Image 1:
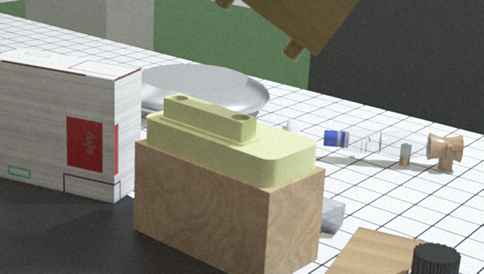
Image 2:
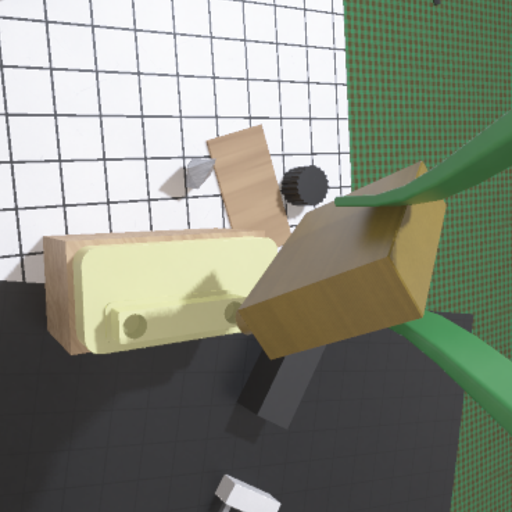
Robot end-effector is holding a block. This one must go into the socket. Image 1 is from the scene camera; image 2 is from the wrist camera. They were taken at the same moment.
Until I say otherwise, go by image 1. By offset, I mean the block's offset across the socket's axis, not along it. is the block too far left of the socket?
no

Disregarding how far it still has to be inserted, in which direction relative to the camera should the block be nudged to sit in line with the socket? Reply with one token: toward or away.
toward

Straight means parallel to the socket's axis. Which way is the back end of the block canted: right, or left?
It's canted right.

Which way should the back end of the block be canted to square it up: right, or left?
It should be canted left.

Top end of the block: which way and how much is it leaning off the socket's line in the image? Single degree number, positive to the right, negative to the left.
32°
